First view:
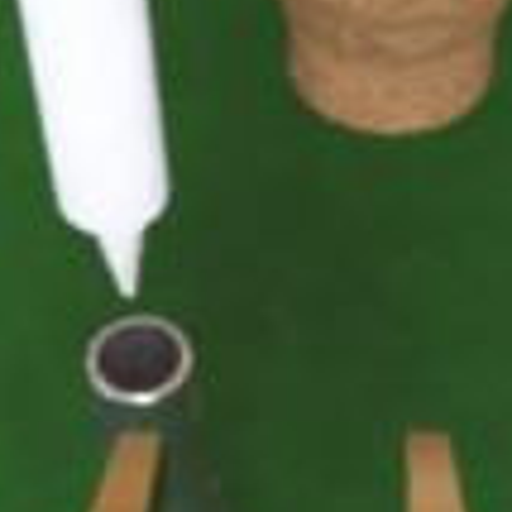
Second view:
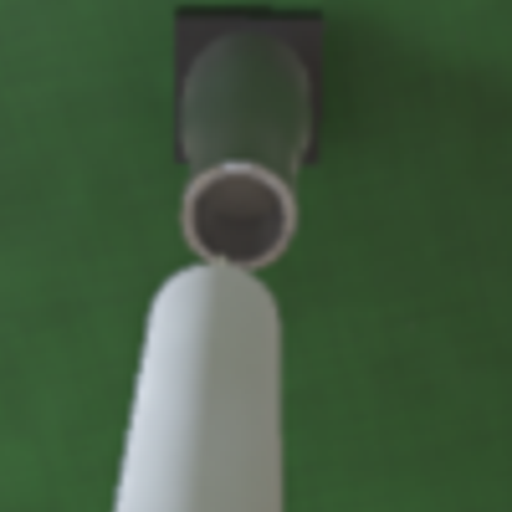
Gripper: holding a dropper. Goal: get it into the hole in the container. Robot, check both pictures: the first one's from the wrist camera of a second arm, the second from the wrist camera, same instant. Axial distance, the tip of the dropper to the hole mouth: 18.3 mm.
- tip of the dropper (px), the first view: [129, 292]
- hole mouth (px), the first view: [138, 357]
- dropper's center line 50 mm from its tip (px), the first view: [88, 31]
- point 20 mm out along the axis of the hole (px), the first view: [125, 274]
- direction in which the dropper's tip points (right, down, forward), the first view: [-0.01, 0.62, 0.79]
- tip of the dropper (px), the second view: [219, 262]
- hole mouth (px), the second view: [238, 219]
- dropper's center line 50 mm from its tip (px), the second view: [206, 427]
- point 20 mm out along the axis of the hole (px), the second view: [235, 266]
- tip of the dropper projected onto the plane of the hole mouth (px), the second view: [224, 219]
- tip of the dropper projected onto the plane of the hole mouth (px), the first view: [141, 368]
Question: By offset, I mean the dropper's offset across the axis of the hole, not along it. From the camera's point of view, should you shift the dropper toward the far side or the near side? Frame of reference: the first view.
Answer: The far side
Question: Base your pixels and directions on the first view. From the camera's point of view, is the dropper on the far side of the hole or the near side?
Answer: The near side
